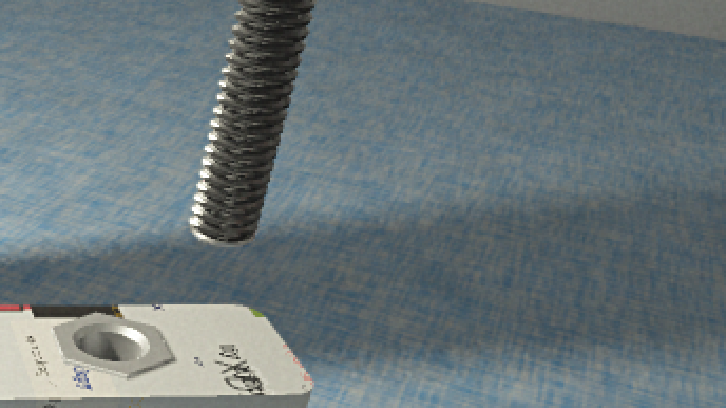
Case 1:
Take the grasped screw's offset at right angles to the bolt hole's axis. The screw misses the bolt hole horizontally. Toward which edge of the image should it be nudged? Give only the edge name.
left
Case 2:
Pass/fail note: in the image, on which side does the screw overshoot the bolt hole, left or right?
Right
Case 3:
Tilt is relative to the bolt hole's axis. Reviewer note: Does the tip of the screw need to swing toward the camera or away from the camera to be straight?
The tip needs to swing 2° toward the camera.
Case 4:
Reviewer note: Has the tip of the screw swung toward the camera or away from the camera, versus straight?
The tip has swung 2° away from the camera.
